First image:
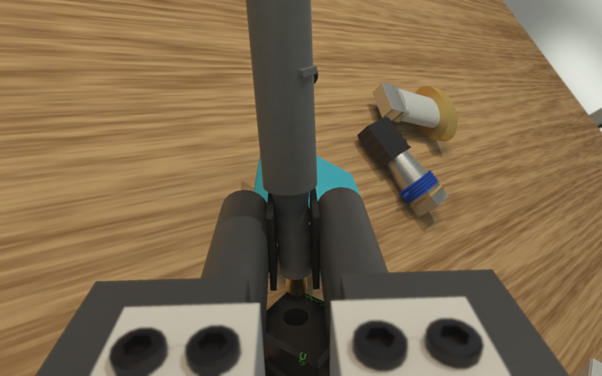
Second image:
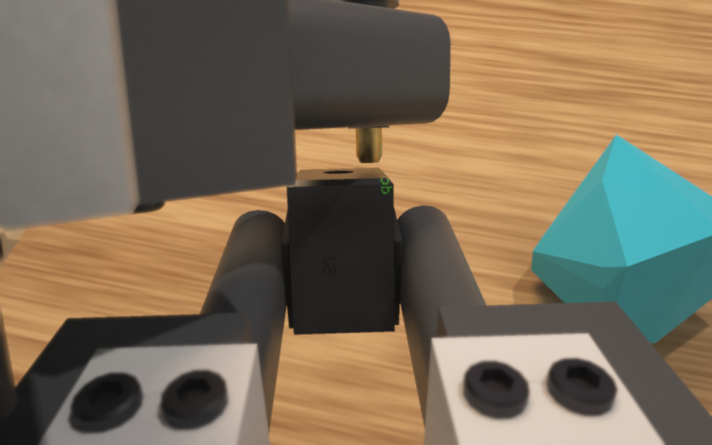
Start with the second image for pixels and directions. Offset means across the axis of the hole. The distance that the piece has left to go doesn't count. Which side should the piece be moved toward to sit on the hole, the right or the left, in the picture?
left
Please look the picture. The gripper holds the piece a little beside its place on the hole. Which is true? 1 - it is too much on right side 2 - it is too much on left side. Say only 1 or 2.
1
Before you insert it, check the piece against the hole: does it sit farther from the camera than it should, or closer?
Farther
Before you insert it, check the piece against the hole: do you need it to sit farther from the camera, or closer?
Closer
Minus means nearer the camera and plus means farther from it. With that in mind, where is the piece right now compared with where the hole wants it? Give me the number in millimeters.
+4.1 mm
